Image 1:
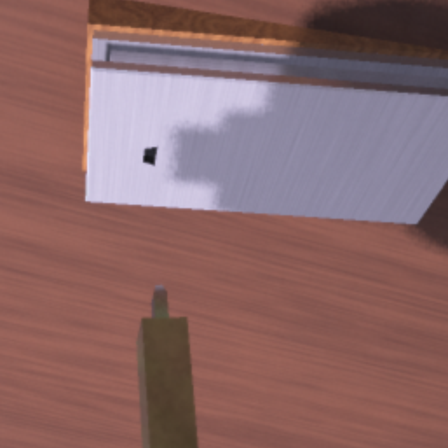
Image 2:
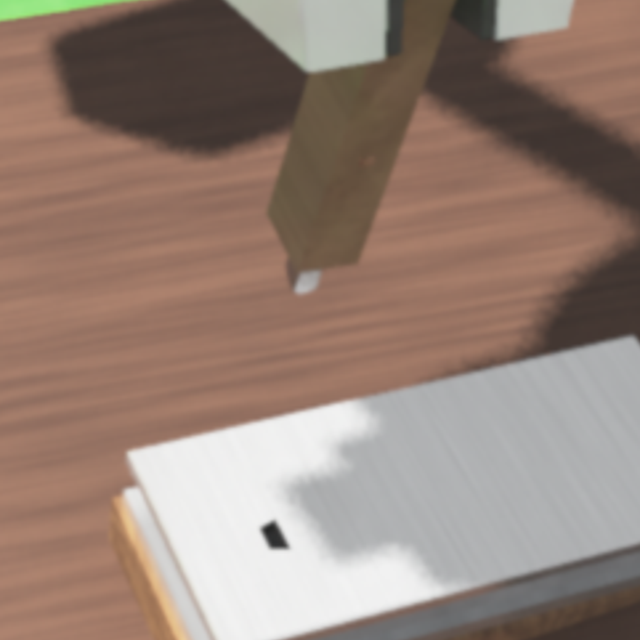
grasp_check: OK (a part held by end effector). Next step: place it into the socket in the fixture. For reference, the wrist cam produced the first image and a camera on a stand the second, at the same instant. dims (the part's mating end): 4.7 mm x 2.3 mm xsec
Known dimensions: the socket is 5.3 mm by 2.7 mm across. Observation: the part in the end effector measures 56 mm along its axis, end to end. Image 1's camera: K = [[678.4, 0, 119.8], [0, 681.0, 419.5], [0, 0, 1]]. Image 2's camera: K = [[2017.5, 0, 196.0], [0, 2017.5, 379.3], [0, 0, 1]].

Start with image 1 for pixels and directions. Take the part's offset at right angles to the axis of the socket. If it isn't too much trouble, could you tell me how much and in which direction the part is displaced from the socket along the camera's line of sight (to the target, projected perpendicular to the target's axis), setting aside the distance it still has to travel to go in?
7 mm toward the camera
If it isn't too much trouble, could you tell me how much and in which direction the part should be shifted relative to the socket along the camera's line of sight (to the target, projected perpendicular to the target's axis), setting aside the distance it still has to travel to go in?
7 mm away from the camera
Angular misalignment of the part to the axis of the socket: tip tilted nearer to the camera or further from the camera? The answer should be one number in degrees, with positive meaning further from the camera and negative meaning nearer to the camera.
-6
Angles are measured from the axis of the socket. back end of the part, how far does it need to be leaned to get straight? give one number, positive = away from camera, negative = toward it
-6°
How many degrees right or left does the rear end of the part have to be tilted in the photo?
3° left.
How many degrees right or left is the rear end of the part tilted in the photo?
3° right.
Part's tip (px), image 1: (157, 288)
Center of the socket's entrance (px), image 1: (149, 155)
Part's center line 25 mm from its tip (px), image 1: (167, 421)
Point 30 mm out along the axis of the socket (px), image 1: (149, 273)
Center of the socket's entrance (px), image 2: (273, 536)
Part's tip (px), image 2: (295, 286)
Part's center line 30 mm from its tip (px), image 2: (359, 98)
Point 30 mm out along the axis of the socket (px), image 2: (303, 375)
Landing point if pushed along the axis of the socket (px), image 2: (259, 496)
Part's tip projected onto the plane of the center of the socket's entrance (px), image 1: (157, 130)
